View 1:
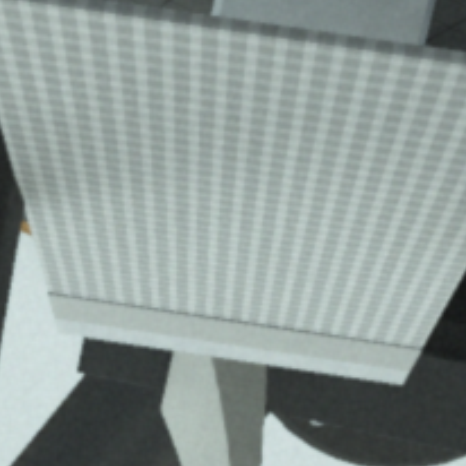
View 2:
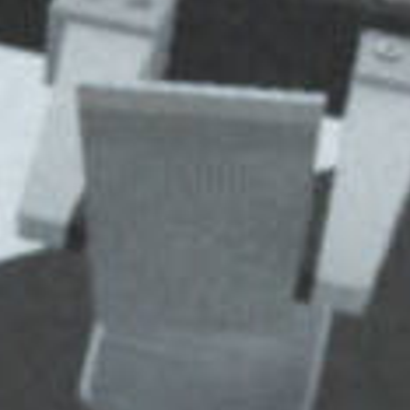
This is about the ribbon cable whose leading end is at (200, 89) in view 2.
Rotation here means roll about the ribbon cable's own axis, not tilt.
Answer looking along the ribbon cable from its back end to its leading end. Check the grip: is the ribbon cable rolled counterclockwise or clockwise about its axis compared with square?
Clockwise
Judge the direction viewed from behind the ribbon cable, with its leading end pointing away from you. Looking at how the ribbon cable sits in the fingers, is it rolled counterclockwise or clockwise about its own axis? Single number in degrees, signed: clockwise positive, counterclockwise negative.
8
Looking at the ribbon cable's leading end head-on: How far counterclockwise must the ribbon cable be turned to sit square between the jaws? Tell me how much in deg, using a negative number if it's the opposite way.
-8
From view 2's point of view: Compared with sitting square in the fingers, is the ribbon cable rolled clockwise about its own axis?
No
